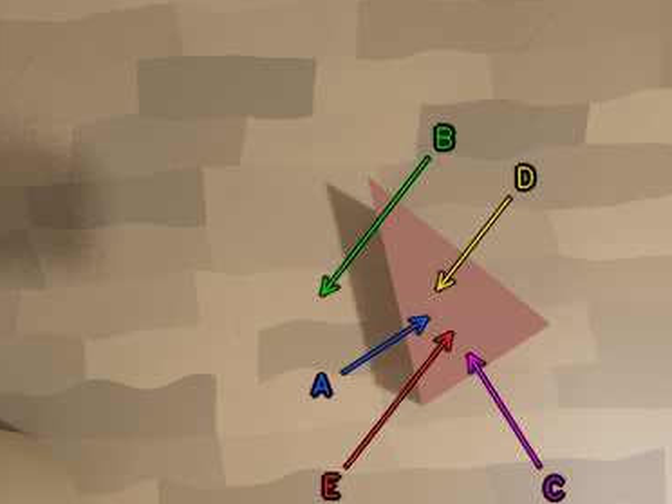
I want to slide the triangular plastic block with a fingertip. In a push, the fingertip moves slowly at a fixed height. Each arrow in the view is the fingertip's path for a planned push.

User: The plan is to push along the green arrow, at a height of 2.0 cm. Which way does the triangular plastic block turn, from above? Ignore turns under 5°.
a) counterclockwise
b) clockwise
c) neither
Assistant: a
